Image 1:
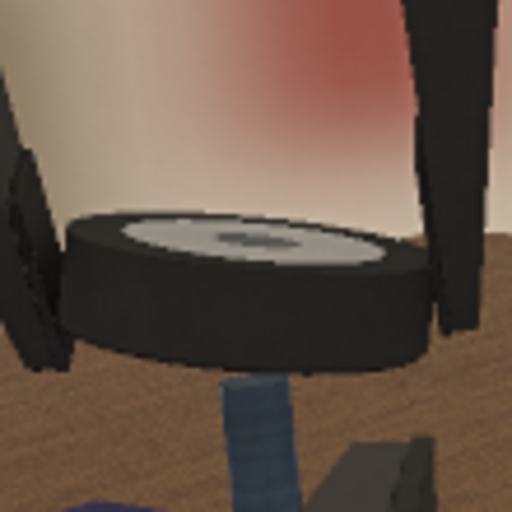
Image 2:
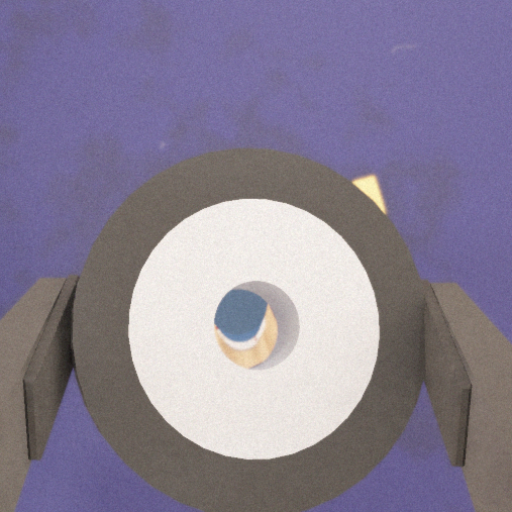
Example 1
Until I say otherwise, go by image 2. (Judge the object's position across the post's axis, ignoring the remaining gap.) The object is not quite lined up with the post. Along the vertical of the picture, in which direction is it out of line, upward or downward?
Downward
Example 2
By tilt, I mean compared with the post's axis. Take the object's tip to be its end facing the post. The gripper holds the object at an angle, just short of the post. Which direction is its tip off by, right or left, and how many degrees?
Left, 12 degrees
